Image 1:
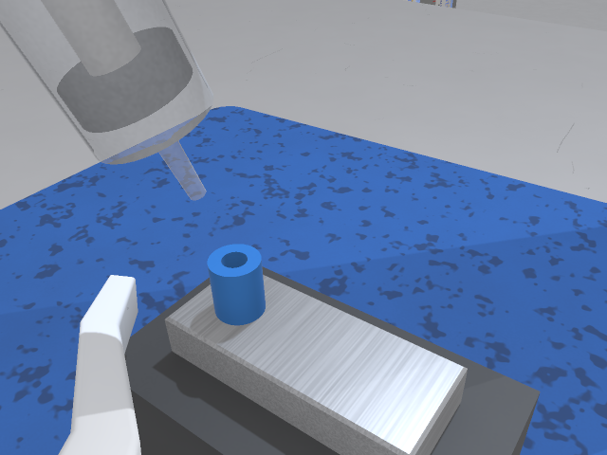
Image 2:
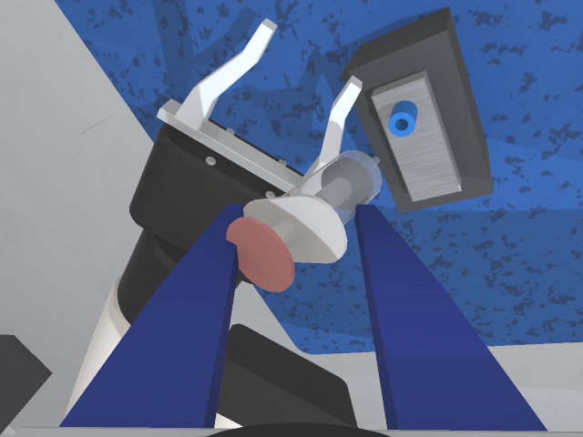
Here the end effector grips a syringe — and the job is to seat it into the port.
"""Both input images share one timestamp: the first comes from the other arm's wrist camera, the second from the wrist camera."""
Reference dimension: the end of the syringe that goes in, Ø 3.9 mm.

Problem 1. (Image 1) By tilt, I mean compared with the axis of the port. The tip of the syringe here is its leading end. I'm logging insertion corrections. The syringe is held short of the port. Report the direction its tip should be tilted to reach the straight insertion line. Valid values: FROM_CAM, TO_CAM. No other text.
TO_CAM
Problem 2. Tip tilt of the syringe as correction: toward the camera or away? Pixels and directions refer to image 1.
As correction, the tip should be tilted 4° toward the camera.
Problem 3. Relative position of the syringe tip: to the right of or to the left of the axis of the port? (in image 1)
Left
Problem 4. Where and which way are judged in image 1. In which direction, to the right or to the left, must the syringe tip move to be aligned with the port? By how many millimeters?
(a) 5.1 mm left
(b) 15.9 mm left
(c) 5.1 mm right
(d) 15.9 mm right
c
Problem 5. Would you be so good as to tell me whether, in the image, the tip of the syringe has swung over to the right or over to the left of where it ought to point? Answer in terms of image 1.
It has swung 19° over to the right.
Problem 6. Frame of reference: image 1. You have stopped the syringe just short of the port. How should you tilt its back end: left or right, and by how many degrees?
Right, 19°
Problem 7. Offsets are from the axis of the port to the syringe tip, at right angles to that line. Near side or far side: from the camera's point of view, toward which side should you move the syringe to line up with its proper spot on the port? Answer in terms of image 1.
Far side
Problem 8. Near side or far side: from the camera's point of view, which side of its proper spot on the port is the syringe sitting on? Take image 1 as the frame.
Near side
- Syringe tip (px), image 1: (198, 194)
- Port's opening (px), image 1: (234, 259)
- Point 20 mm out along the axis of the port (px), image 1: (223, 177)
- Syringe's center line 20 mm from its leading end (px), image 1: (139, 98)
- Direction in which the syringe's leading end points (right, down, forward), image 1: [0.34, 0.70, 0.63]
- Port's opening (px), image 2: (401, 124)
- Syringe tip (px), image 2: (376, 159)
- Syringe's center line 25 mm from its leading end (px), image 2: (344, 185)
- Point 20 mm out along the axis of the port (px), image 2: (396, 145)
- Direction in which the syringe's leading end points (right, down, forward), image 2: [0.60, -0.48, 0.64]
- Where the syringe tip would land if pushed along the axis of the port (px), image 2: (383, 136)
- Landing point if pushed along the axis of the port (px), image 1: (213, 288)
